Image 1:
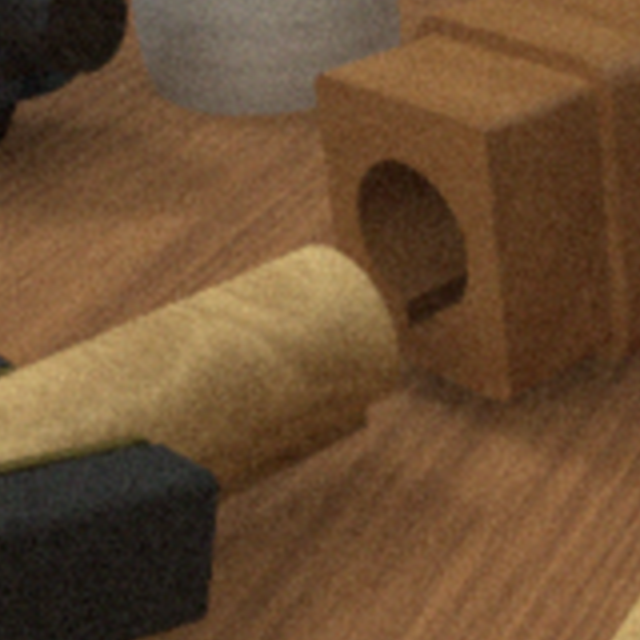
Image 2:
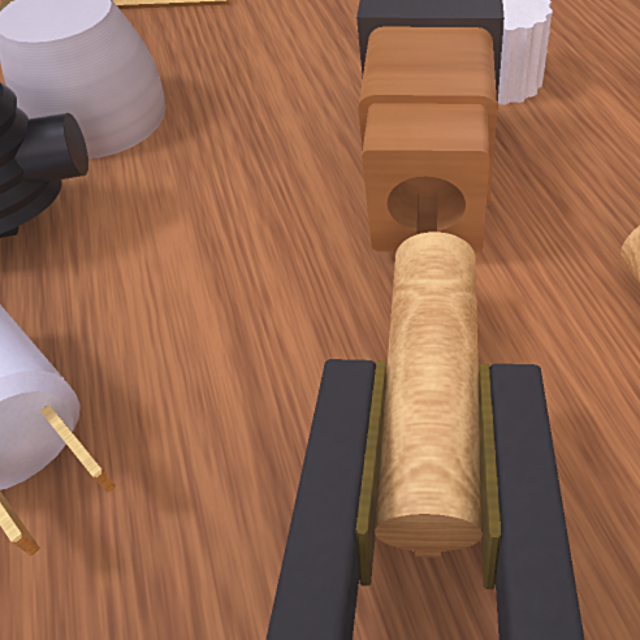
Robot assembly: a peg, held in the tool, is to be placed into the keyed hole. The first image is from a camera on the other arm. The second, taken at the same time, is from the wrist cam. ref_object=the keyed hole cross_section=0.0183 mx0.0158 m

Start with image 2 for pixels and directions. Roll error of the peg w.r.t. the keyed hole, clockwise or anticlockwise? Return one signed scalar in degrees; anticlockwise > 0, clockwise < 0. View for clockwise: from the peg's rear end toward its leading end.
-1
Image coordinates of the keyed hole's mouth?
(426, 205)
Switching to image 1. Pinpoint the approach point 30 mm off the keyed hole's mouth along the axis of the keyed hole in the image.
(134, 362)
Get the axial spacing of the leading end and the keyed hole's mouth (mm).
10.5 mm
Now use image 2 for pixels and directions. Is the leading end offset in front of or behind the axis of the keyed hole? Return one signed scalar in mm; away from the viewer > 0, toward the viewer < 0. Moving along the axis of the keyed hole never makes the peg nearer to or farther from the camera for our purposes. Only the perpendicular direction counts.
4.1
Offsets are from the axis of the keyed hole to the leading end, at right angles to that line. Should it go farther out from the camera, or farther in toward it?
Farther in toward the camera, 4.1 mm.
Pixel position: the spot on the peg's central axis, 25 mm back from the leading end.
(432, 371)
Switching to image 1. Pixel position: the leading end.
(342, 324)
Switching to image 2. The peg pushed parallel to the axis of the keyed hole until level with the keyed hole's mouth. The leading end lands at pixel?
(436, 219)
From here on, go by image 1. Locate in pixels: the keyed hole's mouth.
(411, 238)
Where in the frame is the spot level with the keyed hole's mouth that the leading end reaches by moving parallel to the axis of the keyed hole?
(430, 282)
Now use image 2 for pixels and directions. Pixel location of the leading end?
(435, 259)
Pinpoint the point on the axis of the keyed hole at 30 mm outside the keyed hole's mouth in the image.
(421, 330)
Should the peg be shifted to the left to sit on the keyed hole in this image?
Yes
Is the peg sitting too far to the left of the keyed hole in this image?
No
